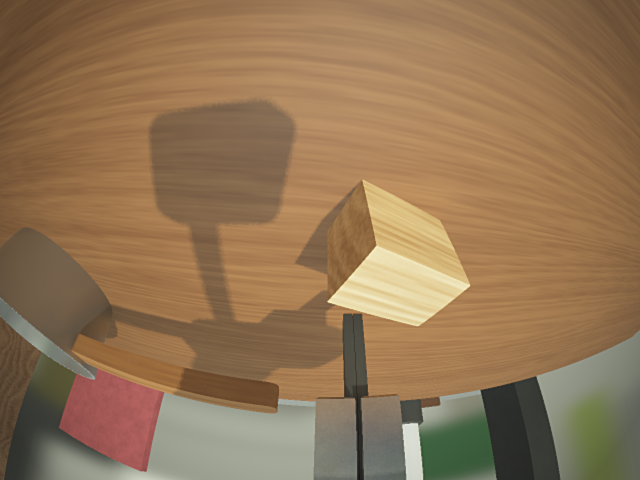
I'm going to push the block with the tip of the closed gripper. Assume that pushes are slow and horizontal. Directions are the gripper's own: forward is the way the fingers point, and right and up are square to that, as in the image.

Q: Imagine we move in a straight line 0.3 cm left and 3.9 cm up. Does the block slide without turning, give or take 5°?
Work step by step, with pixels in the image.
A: The push goes from (351, 319) to (348, 263).
In the image, it goes mostly up.
The center of mass is at (393, 255). Projected to the push's height, it's at (395, 264).
The push's line passes left of the center of mass.
Pushing up, left of the center of mass, turns it clockwise.
Answer: No

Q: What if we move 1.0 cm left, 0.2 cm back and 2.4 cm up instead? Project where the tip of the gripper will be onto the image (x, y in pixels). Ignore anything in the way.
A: (329, 294)

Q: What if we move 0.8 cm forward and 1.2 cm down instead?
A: (349, 319)

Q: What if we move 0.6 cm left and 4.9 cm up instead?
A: (342, 242)
